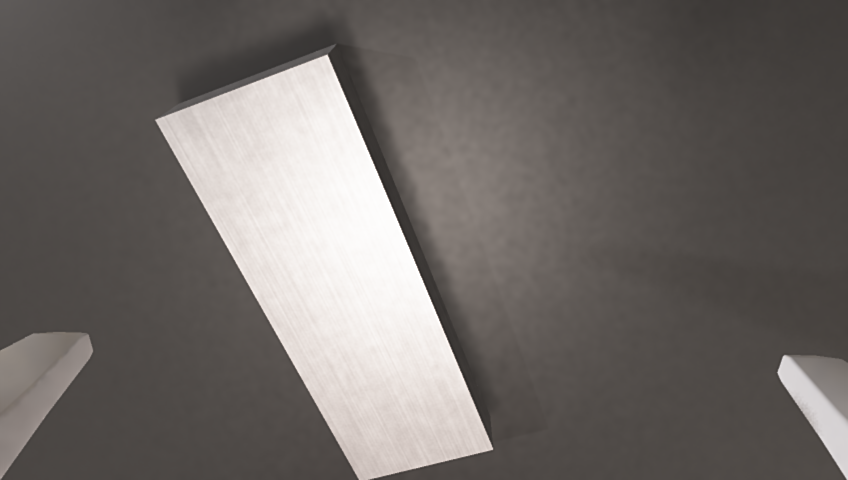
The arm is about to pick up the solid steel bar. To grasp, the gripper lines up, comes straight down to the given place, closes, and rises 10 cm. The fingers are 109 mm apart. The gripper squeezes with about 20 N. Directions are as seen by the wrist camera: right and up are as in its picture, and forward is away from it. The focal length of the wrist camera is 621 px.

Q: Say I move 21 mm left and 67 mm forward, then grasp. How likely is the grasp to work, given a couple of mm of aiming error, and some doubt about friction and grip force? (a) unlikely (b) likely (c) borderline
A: c
